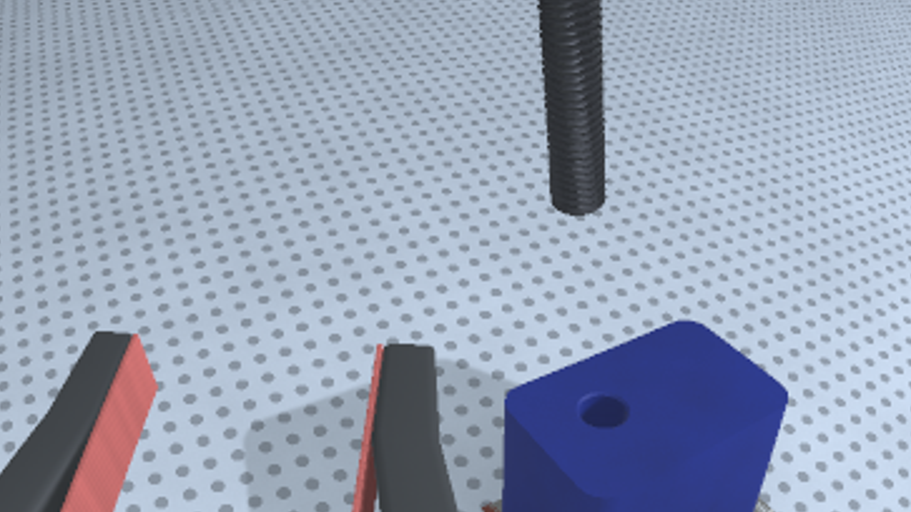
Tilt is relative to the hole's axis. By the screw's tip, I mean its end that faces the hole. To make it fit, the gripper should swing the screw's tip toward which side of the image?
Left

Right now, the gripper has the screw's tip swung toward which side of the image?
Right

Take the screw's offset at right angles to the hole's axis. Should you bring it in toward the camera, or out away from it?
Out away from it

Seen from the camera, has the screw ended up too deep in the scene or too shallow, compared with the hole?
Too shallow

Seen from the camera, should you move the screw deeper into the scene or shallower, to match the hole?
Deeper

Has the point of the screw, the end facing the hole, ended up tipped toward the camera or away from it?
Away from it

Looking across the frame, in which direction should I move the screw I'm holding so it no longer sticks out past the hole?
To the right.
